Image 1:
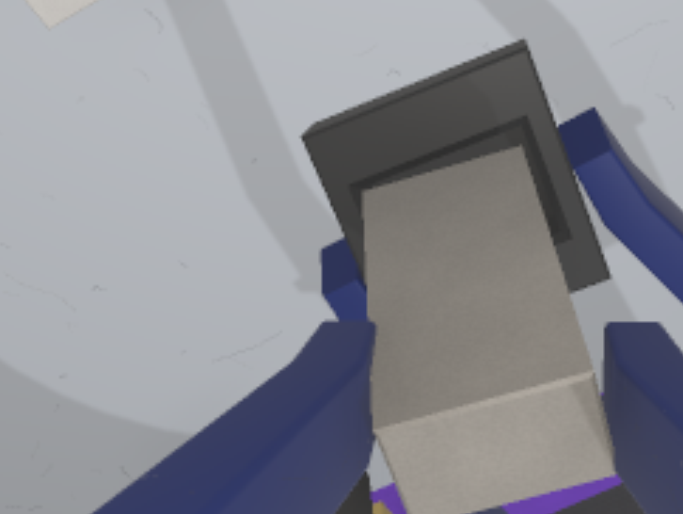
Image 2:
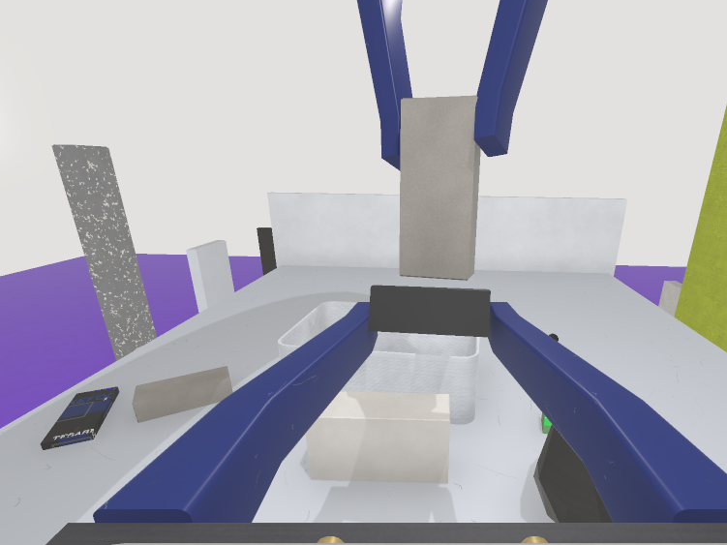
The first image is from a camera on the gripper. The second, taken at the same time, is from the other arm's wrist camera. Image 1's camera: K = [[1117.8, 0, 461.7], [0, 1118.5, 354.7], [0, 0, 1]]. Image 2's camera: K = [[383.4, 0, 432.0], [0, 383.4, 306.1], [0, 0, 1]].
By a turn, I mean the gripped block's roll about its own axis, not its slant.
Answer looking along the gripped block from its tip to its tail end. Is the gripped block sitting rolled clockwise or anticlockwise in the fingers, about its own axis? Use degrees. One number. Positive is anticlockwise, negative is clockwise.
-14.4

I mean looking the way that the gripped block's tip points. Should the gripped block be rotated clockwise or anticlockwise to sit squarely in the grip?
clockwise
